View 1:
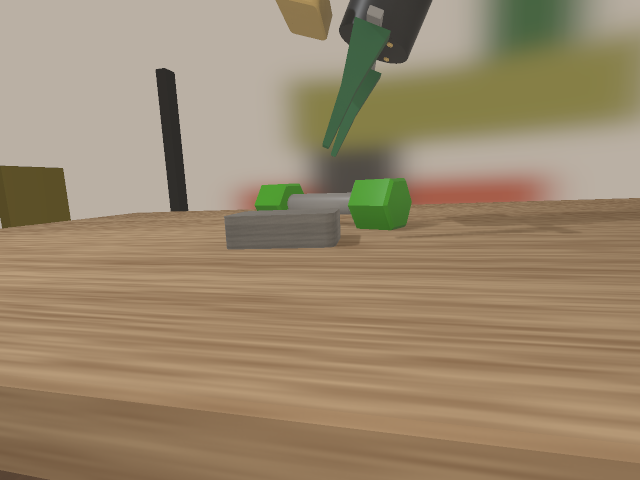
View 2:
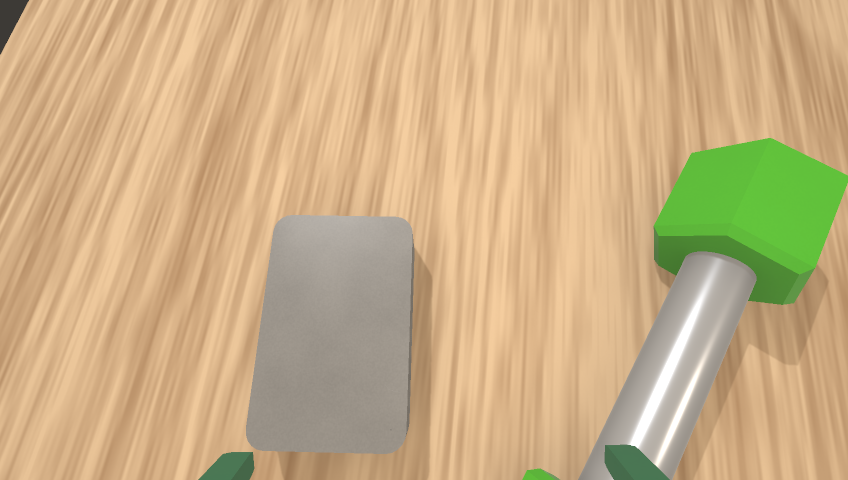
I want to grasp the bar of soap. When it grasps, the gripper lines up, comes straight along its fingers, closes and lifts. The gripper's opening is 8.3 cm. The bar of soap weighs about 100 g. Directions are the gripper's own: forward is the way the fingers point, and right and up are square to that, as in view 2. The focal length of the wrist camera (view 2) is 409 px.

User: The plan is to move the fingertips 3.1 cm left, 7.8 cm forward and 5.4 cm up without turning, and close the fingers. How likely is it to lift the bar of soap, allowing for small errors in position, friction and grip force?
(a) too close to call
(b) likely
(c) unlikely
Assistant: c

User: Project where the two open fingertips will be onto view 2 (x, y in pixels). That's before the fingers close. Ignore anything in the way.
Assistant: (245, 214) and (448, 209)
